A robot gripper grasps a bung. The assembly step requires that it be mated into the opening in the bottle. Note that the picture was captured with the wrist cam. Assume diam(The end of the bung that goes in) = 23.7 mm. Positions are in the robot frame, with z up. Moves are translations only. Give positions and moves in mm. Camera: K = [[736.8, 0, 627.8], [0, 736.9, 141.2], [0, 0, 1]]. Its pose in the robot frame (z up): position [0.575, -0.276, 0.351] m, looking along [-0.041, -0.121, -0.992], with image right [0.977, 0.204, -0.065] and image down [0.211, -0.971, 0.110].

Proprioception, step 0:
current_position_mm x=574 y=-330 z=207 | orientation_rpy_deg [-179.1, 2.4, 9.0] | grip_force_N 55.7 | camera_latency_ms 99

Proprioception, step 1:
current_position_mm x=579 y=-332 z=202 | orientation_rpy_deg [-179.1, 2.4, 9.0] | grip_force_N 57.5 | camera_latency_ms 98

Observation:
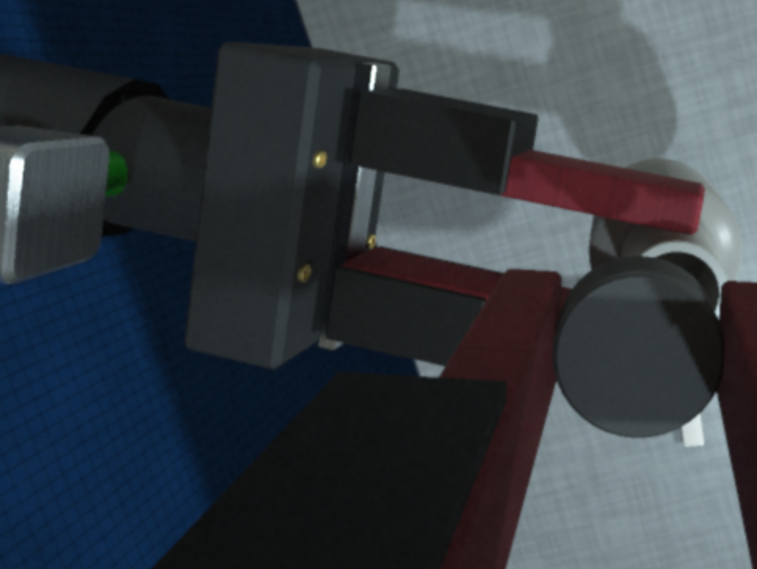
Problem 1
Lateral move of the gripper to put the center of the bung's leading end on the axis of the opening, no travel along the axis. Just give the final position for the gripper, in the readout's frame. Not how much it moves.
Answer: x=593 y=-338 z=201
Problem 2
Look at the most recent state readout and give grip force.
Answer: 57.5 N
